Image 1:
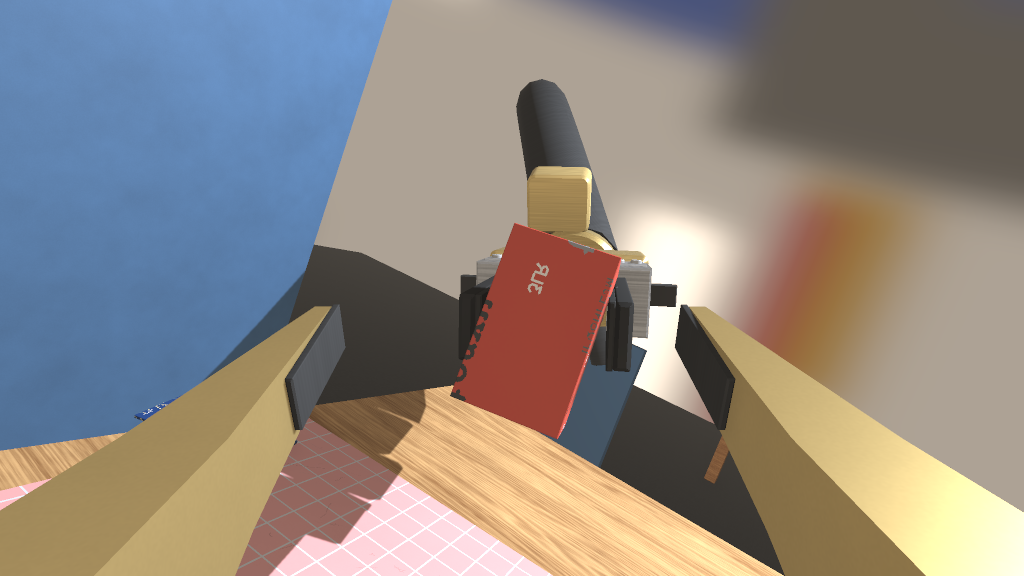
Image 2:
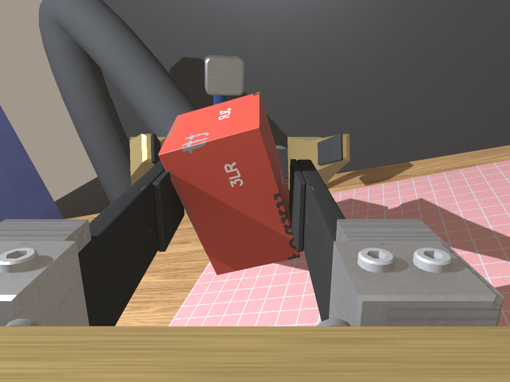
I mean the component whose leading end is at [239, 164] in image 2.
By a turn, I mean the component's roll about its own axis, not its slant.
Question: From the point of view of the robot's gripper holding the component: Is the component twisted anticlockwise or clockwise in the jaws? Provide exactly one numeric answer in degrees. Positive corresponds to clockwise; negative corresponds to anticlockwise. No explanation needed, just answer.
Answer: -16
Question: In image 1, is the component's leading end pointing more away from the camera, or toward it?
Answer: Toward
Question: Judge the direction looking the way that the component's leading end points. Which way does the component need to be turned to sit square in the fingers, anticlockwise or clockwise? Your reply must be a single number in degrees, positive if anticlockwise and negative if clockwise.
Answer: -16
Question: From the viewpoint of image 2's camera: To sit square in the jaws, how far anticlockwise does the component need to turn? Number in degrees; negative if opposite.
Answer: -16
